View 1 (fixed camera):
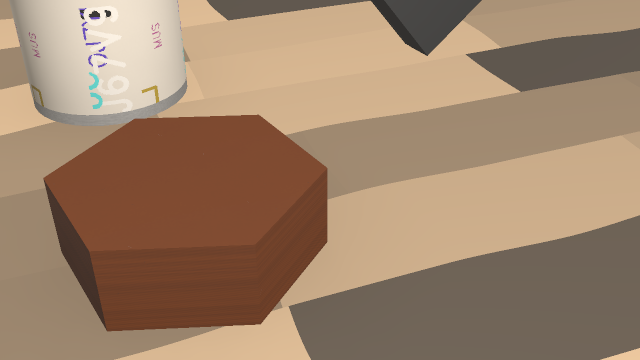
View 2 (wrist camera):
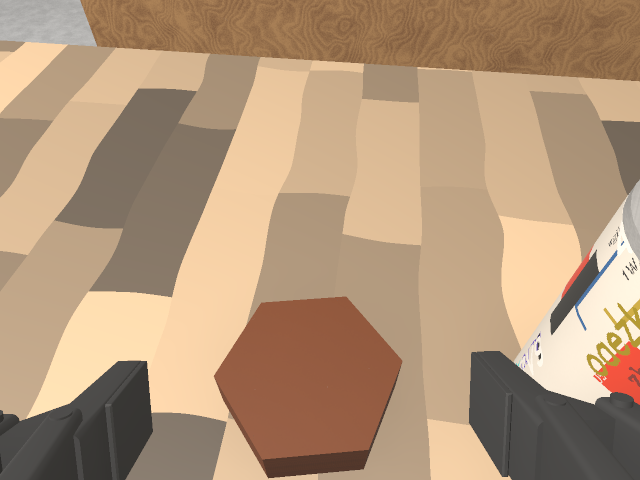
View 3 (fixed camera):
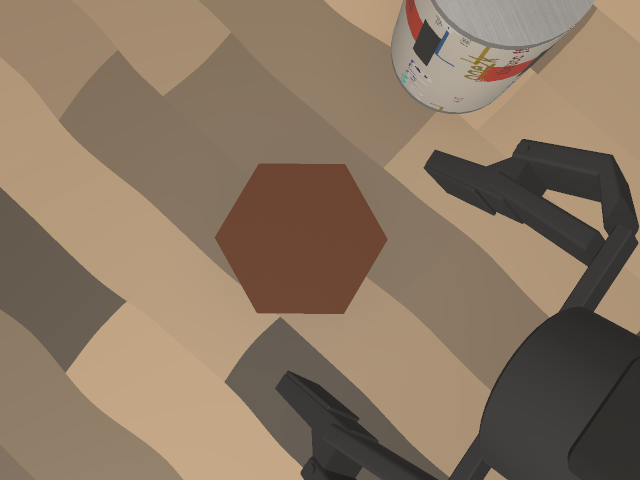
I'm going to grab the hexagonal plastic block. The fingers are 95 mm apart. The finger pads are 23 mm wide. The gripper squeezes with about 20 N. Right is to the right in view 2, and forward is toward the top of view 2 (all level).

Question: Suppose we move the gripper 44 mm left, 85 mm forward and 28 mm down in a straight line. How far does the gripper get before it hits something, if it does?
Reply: All the way
